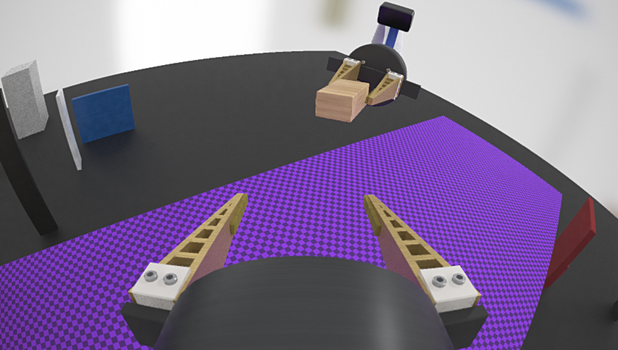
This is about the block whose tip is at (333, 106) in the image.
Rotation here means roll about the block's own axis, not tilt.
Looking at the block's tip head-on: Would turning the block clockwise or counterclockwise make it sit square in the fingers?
Clockwise
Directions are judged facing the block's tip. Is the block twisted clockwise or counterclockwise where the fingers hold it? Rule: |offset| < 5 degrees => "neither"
Counterclockwise
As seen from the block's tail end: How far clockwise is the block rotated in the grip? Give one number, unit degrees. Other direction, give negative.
+9
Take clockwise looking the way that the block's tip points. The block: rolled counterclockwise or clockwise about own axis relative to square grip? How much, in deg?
Clockwise, 9 degrees
